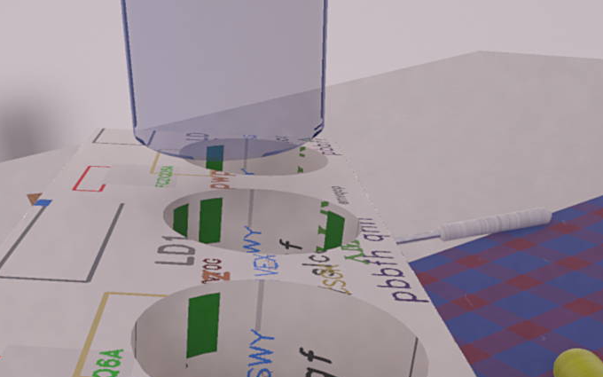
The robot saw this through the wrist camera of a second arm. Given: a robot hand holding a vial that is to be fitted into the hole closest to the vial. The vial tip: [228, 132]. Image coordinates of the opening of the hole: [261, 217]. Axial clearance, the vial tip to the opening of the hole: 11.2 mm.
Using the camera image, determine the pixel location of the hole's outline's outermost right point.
[360, 223]
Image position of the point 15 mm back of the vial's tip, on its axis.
[224, 24]
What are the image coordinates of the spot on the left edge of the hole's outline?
[163, 211]
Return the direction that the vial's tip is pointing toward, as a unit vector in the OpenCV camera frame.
[0.06, 0.89, 0.46]
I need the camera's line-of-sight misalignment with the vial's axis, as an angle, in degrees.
73 degrees
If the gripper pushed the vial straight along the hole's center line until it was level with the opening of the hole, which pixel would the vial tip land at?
[224, 206]
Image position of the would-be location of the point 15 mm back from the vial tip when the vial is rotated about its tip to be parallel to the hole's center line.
[234, 23]
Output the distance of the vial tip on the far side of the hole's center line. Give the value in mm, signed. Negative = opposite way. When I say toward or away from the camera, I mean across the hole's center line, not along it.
4.2
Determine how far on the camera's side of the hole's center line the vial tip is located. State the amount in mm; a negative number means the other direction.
-4.2
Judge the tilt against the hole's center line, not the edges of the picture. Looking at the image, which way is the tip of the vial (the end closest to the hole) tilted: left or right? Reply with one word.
right
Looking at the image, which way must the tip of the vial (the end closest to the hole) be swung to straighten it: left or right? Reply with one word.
left
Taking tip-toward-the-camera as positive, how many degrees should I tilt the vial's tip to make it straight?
5 degrees
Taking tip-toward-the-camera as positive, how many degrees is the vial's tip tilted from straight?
-5 degrees
